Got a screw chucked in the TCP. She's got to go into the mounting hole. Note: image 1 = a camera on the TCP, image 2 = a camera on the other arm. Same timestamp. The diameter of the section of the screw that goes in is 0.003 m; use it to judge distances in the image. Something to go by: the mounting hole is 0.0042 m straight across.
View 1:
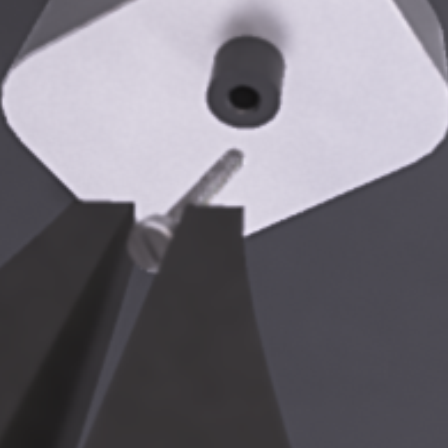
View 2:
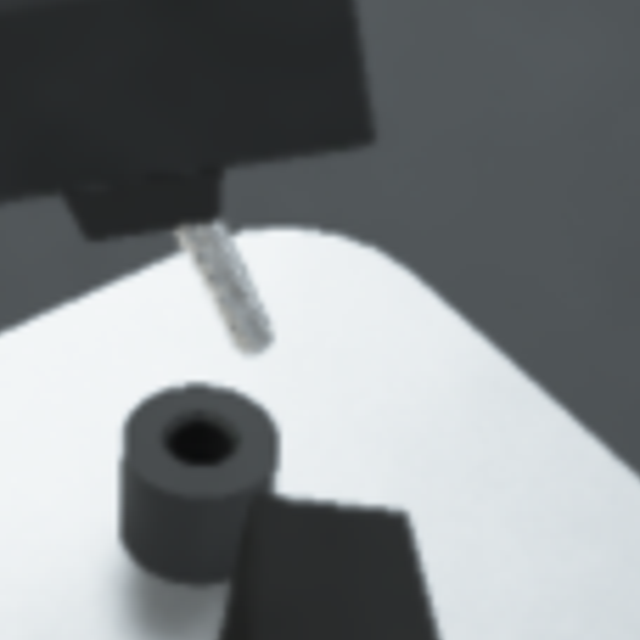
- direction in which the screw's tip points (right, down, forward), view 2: [0.29, 0.44, 0.85]
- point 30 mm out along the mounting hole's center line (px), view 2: [220, 68]

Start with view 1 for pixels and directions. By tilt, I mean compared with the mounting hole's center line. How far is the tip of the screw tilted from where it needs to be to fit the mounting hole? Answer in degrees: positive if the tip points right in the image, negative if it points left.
+15°

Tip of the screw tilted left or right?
Right
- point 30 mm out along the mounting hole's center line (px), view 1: [214, 259]
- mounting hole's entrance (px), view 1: [243, 99]
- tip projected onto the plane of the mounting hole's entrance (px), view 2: [246, 439]
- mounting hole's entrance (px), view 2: [200, 438]
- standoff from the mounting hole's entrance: 9 mm
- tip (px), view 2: [253, 338]
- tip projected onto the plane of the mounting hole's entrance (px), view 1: [243, 116]

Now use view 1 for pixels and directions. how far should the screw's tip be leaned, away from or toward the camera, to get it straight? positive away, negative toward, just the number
-16°

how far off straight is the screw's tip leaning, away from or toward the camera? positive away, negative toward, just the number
+16°

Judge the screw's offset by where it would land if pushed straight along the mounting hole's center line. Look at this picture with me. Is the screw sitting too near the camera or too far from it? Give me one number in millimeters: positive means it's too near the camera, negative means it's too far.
-3 mm

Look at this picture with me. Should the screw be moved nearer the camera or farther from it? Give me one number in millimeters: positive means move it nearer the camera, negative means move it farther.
+3 mm
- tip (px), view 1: [235, 157]
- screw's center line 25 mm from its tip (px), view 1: [158, 239]

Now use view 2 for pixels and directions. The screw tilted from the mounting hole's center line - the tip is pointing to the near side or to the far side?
far side

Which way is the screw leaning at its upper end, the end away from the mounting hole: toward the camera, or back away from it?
Toward the camera

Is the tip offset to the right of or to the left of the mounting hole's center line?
right

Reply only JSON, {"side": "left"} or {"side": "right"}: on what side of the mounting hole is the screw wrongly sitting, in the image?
{"side": "right"}
